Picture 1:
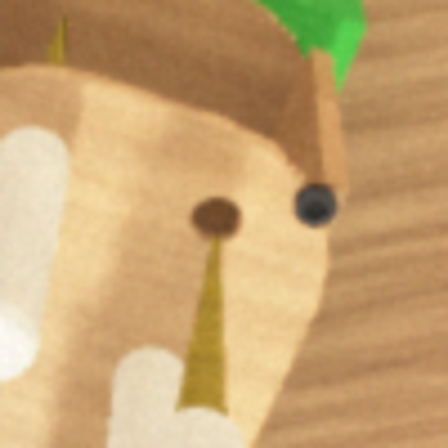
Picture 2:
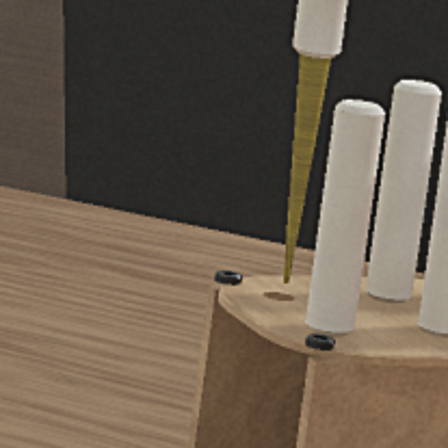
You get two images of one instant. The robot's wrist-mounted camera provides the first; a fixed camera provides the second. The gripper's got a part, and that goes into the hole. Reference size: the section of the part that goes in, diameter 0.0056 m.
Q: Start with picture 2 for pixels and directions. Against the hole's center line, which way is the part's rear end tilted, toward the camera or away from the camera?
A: Toward
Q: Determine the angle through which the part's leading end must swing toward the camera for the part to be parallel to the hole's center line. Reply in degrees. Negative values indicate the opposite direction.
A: 3
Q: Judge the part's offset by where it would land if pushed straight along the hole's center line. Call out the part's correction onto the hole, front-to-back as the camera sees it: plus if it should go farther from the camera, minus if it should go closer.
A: -0.9 mm
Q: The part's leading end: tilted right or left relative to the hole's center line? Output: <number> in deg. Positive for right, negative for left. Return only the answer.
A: 0
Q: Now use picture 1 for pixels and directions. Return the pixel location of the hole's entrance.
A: (216,220)
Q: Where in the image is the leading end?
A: (216,240)
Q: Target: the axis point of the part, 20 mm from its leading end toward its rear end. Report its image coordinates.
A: (209,325)
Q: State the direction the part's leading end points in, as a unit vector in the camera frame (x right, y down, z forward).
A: [0.06, -0.36, 0.93]
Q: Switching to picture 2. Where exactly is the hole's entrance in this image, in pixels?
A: (278,296)
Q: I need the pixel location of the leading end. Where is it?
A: (285,282)
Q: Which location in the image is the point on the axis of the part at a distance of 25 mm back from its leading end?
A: (303,149)
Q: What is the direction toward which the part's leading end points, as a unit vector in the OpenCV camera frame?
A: [-0.13, 0.97, 0.19]
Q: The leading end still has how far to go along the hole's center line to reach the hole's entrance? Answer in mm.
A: 2.5 mm
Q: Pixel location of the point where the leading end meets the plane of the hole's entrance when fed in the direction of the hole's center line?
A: (284,295)
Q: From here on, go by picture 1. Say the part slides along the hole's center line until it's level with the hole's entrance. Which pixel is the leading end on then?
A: (216,230)
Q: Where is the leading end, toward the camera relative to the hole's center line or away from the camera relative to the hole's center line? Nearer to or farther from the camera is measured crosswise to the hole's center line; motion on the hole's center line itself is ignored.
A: Away
